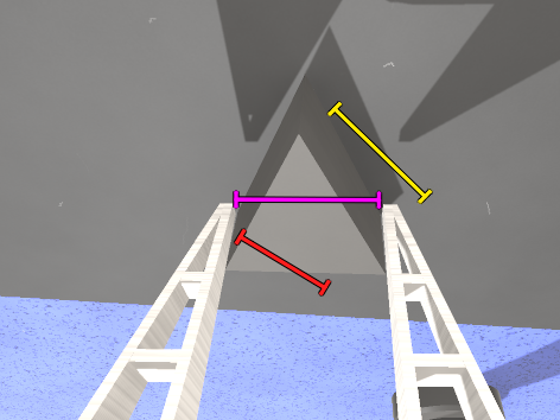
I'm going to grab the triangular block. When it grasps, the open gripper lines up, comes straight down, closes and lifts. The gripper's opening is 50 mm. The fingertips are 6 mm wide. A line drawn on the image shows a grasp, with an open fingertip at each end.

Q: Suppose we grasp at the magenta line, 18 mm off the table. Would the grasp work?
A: Yes.
